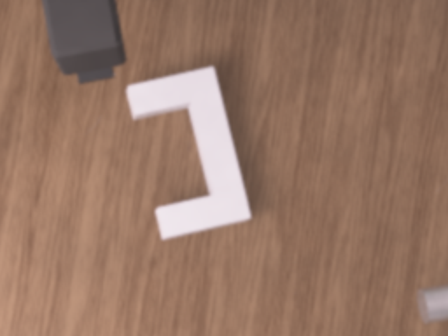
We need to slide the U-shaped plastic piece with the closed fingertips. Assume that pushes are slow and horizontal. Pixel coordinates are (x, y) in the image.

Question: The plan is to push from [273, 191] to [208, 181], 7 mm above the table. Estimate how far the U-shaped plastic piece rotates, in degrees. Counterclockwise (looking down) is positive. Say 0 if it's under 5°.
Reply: -14
